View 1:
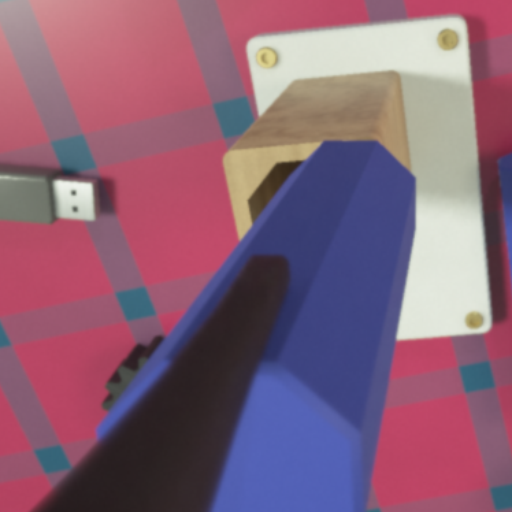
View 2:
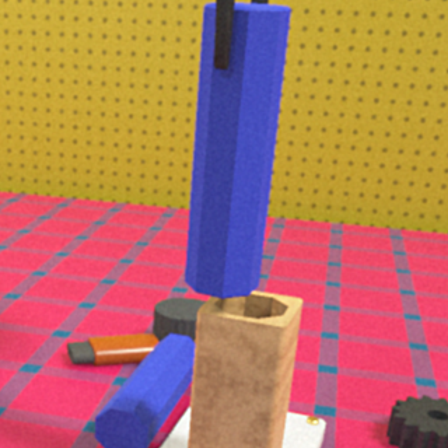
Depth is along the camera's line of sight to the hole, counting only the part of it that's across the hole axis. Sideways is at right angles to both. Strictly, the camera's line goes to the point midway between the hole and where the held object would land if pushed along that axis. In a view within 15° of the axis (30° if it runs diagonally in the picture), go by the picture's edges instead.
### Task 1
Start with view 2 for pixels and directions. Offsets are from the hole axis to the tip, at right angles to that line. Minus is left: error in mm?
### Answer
-11.2 mm

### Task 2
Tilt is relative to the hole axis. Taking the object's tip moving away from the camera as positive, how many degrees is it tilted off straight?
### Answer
2°

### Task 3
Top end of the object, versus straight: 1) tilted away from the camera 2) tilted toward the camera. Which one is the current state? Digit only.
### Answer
2

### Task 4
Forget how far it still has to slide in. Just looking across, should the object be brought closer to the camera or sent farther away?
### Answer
farther away
